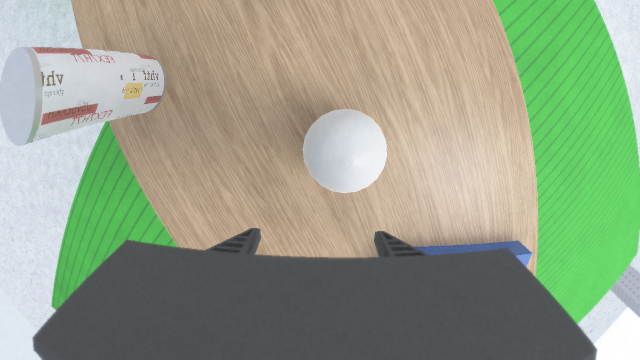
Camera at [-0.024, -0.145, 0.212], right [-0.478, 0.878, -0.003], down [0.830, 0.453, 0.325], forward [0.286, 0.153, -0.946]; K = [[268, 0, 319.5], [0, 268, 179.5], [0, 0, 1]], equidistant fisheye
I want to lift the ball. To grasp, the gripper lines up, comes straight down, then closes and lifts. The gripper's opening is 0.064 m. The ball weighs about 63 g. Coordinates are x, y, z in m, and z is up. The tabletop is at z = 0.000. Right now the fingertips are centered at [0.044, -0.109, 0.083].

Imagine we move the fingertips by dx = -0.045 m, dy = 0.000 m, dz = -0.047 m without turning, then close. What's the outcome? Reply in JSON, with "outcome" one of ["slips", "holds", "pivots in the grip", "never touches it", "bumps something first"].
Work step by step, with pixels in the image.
Open fingertips: [302, 145] and [395, 148]
Their height above the table: 0.036 m
Way in: clear.
The fingers overlap it by 0.022 m from their tips.
Width at the pads: 0.055 m
Once gripped, the pads press on it about 15° from head-on.
Weight: about 63 g
Center of mass: [344, 150], 0.004 m horizontally from the middle of where it's gripped
The pads can hold that.
Answer: {"outcome": "holds"}
